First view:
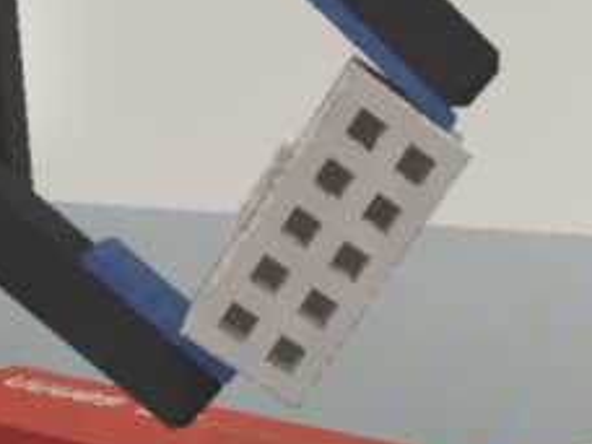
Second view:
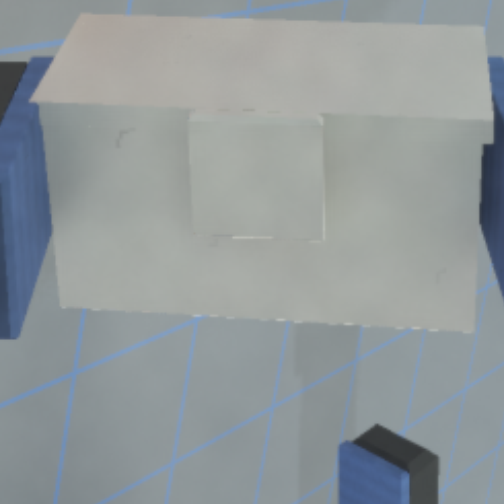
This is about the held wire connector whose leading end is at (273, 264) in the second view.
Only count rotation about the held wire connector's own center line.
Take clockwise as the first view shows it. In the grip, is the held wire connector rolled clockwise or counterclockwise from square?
Counterclockwise
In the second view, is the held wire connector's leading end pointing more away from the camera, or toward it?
Away
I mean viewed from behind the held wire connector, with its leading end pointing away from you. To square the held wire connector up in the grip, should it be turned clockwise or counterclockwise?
Counterclockwise
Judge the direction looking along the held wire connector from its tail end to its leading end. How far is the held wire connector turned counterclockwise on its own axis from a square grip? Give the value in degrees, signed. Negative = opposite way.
-7
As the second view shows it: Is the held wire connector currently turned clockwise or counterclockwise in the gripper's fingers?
Clockwise
